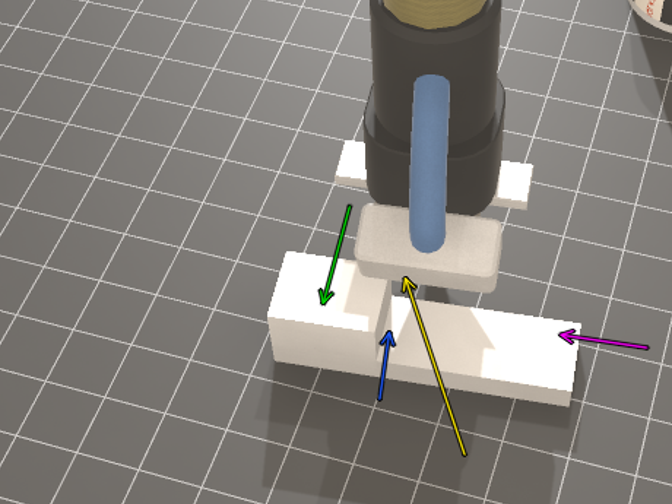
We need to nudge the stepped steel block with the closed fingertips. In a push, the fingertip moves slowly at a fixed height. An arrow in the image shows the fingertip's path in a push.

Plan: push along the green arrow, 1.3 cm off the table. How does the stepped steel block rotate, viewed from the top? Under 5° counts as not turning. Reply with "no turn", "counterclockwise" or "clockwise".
counterclockwise

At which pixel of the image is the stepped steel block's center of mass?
(390, 328)

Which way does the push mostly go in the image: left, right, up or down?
down
